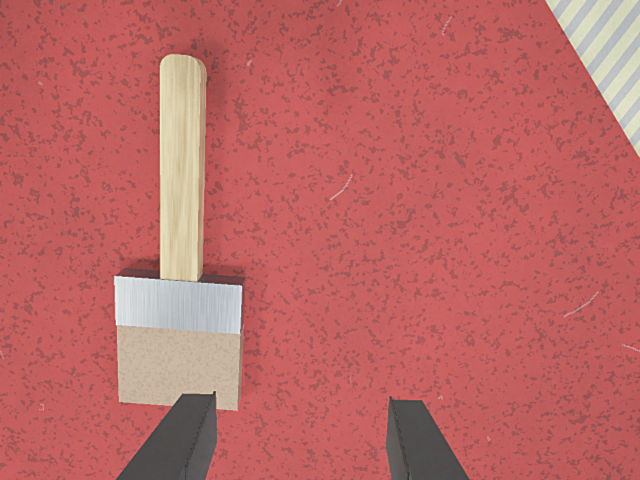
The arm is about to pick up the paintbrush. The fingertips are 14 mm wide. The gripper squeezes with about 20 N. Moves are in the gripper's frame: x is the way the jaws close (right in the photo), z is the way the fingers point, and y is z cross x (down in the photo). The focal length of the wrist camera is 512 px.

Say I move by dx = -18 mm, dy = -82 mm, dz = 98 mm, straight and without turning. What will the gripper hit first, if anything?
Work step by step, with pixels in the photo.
Path of the gripper's tip: (302, 419) to (268, 76)
Height above the table: 143 mm to 45 mm
Nothing is in the way.
Answer: Nothing

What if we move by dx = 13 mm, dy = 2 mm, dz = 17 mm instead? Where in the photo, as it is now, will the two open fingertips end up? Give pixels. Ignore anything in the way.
(275, 388) and (425, 392)

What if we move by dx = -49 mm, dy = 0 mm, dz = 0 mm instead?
(11, 410) and (181, 415)
